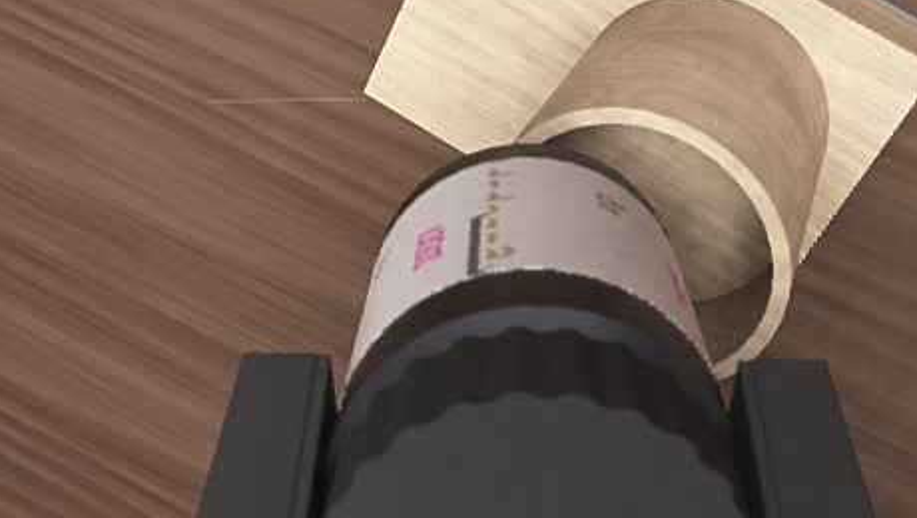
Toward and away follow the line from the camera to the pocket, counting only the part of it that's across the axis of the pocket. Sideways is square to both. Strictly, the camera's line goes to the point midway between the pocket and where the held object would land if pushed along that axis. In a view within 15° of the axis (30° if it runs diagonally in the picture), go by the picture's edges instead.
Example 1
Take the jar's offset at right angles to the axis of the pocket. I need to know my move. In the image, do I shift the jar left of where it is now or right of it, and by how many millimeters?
Right of it, 11 mm
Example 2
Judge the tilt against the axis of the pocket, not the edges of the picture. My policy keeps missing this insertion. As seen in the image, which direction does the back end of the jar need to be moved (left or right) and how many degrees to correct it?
Left, 14 degrees
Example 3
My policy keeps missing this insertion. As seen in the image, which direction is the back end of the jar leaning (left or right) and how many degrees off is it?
Right, 14 degrees
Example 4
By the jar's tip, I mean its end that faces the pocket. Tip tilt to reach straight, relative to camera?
15° toward the camera.
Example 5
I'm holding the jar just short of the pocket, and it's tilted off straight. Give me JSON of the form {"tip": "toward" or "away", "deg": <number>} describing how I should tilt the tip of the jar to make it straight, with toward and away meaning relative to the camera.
{"tip": "toward", "deg": 15}
